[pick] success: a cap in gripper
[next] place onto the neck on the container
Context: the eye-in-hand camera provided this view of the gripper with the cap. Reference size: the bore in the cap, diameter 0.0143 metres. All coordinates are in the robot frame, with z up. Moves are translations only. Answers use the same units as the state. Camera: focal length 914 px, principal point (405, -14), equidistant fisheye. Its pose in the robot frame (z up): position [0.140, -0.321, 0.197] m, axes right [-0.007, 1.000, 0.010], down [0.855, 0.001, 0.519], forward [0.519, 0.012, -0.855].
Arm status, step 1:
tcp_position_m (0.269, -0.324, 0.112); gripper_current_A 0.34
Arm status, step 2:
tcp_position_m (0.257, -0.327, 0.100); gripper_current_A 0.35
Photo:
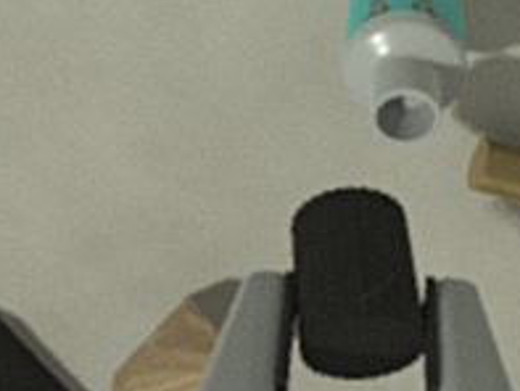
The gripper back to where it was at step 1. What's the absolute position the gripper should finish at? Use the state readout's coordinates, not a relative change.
(0.269, -0.324, 0.112)

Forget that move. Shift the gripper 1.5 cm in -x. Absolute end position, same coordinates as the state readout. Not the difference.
(0.242, -0.327, 0.100)

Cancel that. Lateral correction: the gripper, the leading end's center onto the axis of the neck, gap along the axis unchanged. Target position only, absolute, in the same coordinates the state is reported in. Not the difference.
(0.242, -0.317, 0.100)
